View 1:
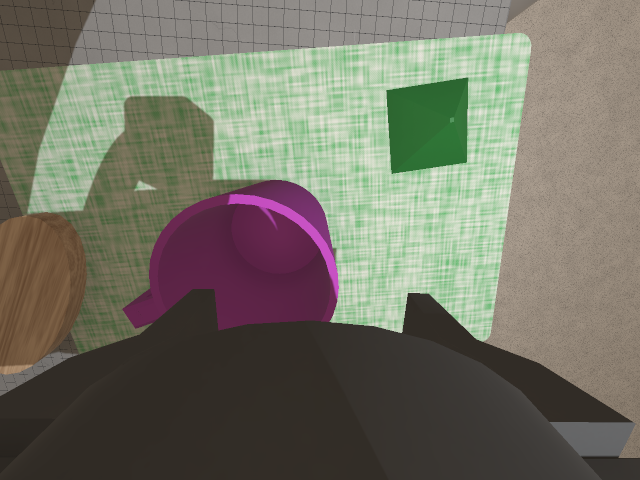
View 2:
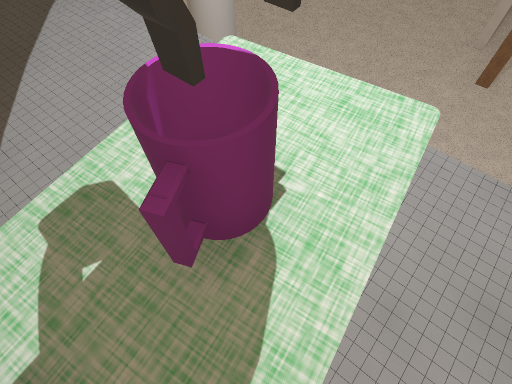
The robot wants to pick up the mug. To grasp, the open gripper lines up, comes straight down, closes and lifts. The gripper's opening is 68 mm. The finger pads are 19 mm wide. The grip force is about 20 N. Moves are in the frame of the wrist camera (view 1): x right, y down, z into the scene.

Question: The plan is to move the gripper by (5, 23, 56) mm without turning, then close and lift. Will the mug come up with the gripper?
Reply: No.
